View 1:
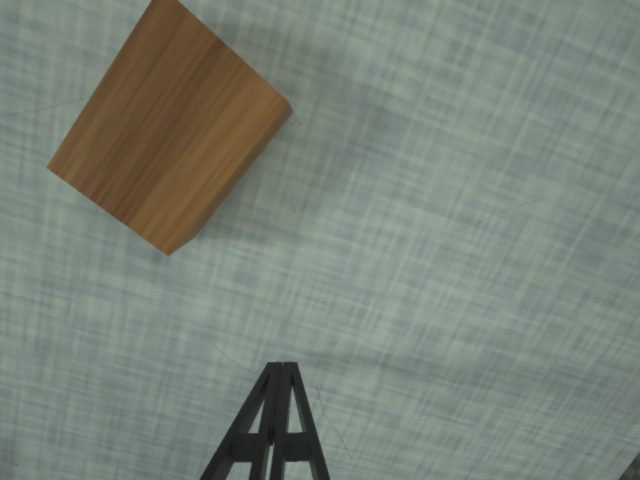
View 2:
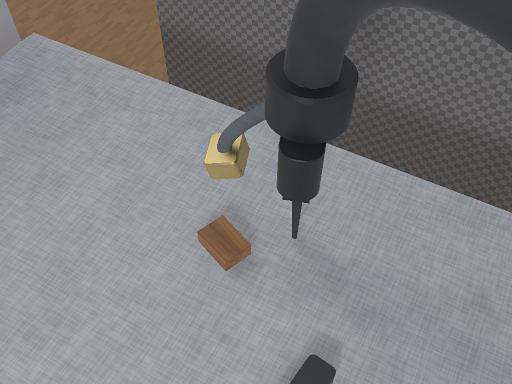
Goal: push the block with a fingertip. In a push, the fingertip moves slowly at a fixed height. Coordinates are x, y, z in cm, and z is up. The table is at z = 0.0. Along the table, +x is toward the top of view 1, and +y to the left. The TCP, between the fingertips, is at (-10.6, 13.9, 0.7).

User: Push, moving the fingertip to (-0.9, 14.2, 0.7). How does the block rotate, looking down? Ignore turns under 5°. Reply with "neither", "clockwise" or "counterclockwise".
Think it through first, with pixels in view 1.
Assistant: The push goes from (282, 368) to (257, 40).
In view 1, it goes mostly up.
The center of mass is at (181, 137).
The push's line passes right of the center of mass.
Pushing up, right of the center of mass, turns it counterclockwise.
Answer: counterclockwise
